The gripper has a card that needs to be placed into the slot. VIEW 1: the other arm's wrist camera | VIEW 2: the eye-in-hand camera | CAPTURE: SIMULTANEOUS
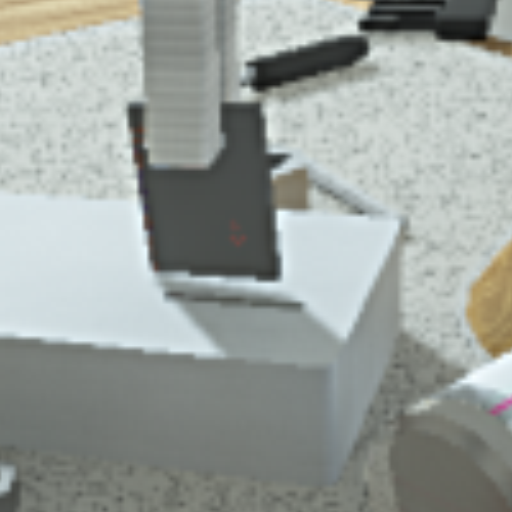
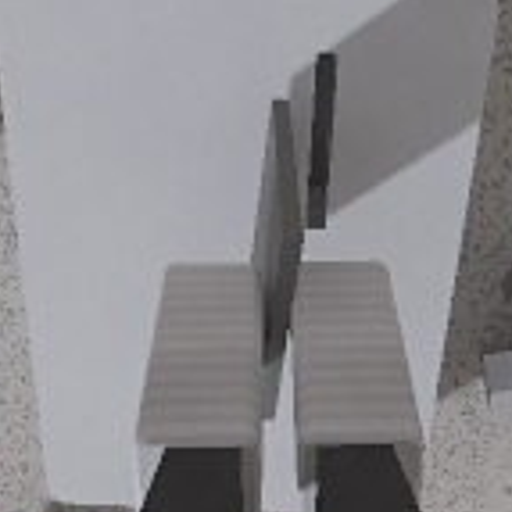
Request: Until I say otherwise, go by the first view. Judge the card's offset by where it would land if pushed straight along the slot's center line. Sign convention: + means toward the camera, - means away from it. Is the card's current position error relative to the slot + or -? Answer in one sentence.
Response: The error is -.

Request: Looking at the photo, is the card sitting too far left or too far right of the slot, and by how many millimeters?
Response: Too far left, 2.7 mm

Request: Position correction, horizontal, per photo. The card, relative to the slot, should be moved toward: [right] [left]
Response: Right

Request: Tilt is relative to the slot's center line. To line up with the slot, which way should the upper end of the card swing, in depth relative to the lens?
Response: Away from the lens

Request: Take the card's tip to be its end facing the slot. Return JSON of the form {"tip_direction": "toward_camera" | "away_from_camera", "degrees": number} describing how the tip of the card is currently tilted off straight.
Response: {"tip_direction": "away_from_camera", "degrees": 2.1}

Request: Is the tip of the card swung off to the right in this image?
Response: Yes.

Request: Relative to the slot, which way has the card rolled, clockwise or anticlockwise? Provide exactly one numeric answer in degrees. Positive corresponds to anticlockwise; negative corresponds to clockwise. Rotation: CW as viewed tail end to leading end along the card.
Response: -4.7

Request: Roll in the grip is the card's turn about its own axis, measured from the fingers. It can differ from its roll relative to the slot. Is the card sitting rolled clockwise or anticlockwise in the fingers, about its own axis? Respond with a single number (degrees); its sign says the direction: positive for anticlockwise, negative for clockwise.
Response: -7.7

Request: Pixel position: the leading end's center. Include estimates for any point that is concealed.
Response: (215, 274)

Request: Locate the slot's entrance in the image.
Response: (233, 300)

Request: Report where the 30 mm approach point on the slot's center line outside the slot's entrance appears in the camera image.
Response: (224, 134)

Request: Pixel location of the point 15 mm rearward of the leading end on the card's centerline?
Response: (205, 196)

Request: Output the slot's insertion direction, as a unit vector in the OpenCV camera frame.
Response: [0.08, 0.91, 0.40]

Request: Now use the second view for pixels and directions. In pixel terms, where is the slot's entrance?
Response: (321, 145)

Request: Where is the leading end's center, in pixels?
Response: (268, 183)

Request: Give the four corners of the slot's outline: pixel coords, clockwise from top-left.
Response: (316, 52), (338, 53), (325, 229), (305, 228)

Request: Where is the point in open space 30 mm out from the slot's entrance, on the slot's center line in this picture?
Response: (327, 266)

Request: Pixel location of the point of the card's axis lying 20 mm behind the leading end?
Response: (274, 270)

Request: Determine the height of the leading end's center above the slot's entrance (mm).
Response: 1.5 mm

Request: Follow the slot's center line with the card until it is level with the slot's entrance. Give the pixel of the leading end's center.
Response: (269, 178)

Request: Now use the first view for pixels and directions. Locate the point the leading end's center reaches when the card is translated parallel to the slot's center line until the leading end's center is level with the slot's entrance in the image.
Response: (216, 282)
